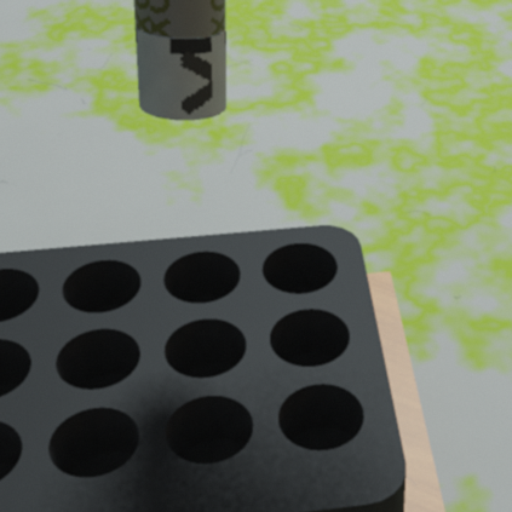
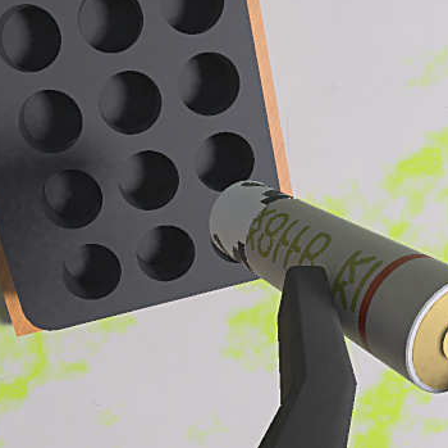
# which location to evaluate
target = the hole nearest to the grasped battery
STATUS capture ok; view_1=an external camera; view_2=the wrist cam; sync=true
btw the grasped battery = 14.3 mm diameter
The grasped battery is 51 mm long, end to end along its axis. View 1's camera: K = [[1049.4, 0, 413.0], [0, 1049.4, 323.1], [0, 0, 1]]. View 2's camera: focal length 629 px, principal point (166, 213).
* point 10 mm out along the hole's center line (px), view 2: (233, 169)
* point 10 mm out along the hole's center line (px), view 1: (196, 239)

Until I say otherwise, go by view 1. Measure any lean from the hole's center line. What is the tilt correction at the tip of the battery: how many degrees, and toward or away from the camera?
14.9° away from the camera

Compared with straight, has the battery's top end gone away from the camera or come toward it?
Away

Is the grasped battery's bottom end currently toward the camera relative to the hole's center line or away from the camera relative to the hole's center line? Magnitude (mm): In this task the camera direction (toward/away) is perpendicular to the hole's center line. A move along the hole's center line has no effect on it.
toward, 5.7 mm
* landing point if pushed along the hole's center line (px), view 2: (204, 173)
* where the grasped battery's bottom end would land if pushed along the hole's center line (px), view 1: (210, 295)
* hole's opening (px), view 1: (202, 276)
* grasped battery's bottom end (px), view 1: (183, 107)
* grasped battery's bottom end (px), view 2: (243, 218)
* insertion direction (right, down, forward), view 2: [-0.11, -0.25, 0.96]
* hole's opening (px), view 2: (224, 162)

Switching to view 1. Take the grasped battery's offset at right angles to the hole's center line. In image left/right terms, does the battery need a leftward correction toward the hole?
Yes

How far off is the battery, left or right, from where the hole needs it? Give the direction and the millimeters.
1.1 mm right

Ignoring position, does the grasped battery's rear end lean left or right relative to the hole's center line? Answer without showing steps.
right

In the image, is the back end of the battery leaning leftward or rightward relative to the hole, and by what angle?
Rightward, 6.3°
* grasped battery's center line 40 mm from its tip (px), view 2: (396, 303)
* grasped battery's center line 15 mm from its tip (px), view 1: (180, 16)

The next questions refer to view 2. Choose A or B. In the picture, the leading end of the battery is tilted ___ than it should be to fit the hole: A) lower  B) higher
B

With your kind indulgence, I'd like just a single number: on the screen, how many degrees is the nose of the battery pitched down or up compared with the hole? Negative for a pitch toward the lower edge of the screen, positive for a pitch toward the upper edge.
+1.9°
